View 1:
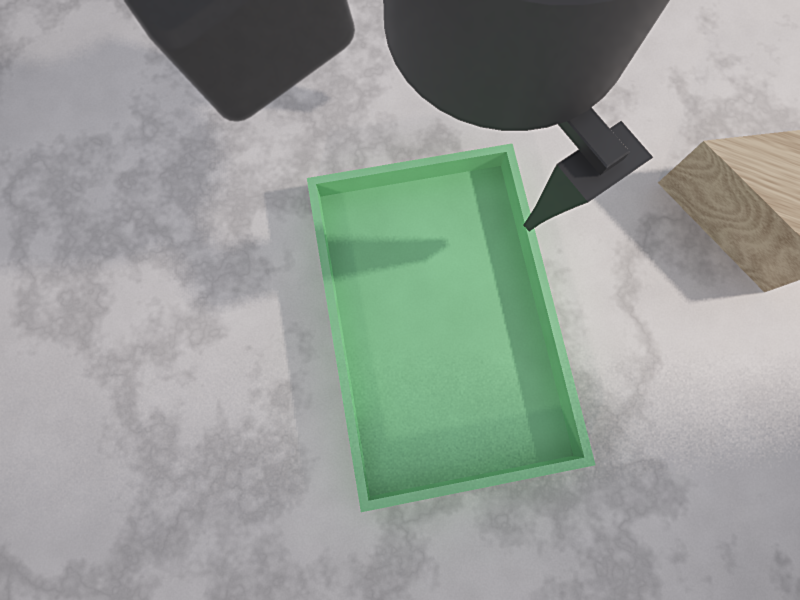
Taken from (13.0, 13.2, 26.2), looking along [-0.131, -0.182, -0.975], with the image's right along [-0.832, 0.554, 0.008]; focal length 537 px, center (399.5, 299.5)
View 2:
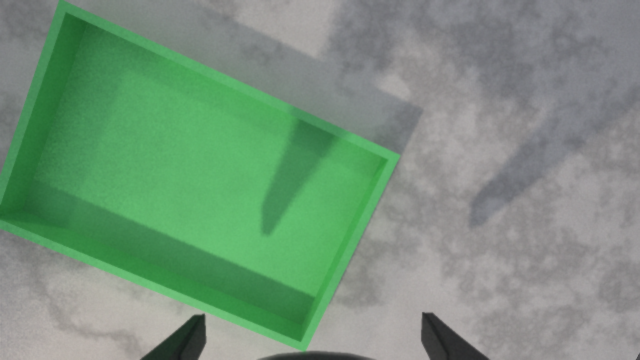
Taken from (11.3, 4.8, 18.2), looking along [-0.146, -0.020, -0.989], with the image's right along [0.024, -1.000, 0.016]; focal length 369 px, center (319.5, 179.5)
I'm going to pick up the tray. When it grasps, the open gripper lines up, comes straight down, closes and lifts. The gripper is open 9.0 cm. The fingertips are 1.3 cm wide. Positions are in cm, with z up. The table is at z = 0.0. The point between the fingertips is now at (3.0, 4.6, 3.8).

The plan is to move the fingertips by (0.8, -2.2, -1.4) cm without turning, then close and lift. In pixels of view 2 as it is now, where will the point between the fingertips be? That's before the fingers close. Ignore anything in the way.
(362, 295)

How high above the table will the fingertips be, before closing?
2.4 cm

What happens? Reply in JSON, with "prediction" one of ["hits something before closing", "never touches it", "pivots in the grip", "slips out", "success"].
{"prediction": "never touches it"}
